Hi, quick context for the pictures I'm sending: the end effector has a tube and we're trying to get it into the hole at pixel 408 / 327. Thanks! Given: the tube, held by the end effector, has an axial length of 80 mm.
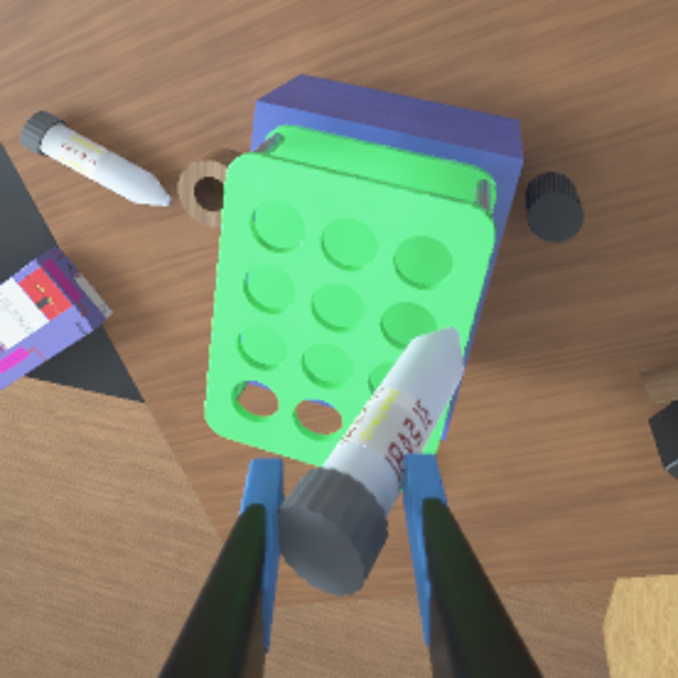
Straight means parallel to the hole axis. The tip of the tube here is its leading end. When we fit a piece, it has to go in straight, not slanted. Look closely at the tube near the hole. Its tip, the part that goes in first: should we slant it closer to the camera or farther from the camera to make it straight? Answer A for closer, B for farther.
B
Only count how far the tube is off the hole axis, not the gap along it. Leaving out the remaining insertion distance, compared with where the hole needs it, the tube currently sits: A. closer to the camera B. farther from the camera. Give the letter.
A
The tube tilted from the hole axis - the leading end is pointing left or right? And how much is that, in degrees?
14.8 degrees right
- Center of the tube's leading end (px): (452, 332)
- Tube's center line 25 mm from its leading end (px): (422, 382)
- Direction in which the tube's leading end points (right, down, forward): [0.46, -0.32, 0.83]
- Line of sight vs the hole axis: 33.9 degrees
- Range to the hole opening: 21.5 cm
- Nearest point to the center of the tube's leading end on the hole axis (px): (401, 355)
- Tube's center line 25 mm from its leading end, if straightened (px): (446, 385)
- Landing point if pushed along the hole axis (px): (456, 305)
